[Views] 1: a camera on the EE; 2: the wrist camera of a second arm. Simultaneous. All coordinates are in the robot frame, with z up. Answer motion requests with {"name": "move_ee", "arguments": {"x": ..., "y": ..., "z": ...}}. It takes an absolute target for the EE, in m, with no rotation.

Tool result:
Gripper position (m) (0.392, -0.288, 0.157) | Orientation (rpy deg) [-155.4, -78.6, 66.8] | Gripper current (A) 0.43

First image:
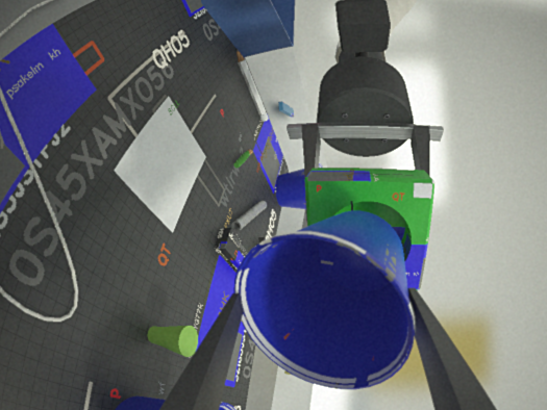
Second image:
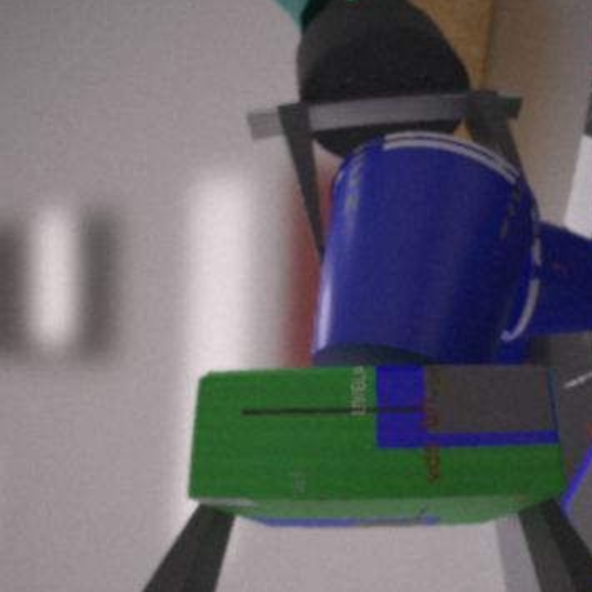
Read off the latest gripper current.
0.43 A
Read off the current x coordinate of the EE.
0.392 m
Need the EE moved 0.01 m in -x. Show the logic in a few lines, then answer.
Now at (0.392, -0.288, 0.157)
Move by (-0.010, 0.000, 0.000)
x: 0.392 - 0.010 = 0.382
y: -0.288 + 0.000 = -0.288
z: 0.157 + 0.000 = 0.157
Answer: {"name": "move_ee", "arguments": {"x": 0.382, "y": -0.288, "z": 0.157}}
